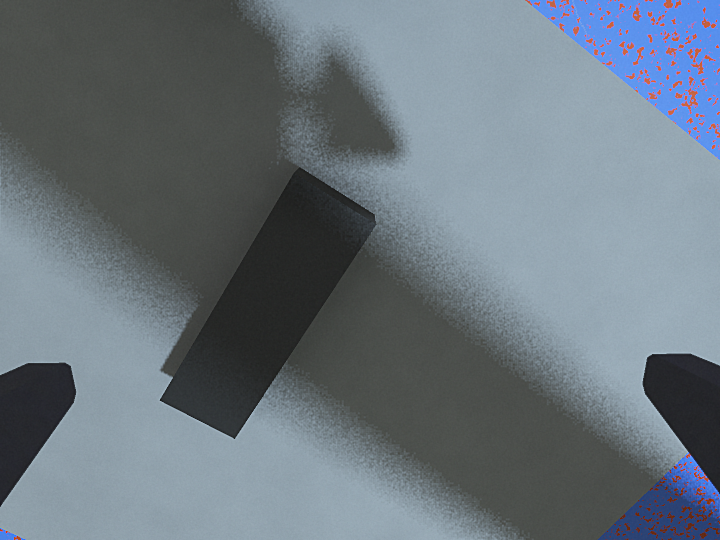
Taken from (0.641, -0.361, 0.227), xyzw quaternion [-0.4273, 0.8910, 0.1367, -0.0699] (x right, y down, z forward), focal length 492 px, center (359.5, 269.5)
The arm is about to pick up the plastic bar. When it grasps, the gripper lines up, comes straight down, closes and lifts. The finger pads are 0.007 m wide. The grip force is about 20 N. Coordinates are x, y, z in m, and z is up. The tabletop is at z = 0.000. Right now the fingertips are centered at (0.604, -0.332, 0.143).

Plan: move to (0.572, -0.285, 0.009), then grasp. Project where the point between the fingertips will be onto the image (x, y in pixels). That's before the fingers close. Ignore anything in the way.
(322, 333)

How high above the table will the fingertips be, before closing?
0.009 m

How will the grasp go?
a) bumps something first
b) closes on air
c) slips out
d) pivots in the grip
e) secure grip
a

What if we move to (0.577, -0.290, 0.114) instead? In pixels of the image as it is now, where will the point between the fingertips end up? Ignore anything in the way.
(304, 472)

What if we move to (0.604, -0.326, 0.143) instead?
(336, 392)
